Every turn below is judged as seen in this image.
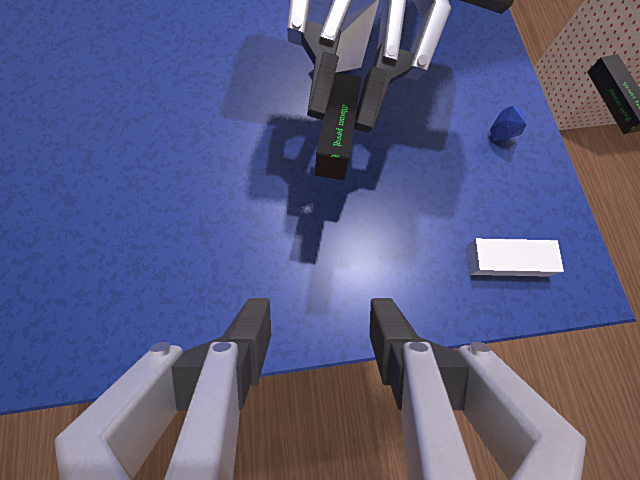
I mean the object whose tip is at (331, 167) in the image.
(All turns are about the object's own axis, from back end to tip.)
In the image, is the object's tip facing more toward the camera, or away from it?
toward
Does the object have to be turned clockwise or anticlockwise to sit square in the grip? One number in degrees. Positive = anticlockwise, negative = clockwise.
-8.4
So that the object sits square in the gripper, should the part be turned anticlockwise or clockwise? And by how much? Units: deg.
clockwise, 8.4°
